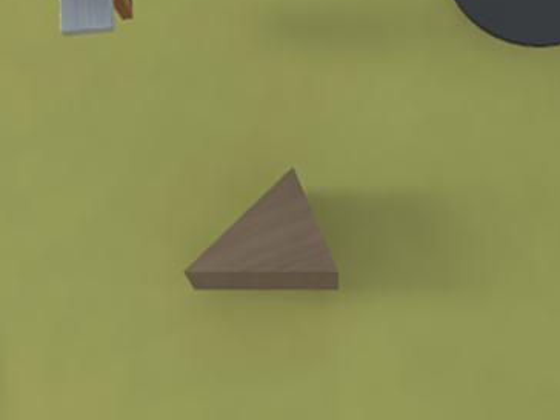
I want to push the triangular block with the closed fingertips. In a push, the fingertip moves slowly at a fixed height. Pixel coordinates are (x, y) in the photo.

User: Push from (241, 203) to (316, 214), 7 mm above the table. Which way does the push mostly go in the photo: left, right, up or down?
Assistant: right

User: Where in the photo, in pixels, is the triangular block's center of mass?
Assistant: (274, 246)

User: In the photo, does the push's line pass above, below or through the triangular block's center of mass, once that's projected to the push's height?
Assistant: Above it

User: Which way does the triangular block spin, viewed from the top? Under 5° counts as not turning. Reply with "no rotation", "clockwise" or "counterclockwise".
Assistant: clockwise
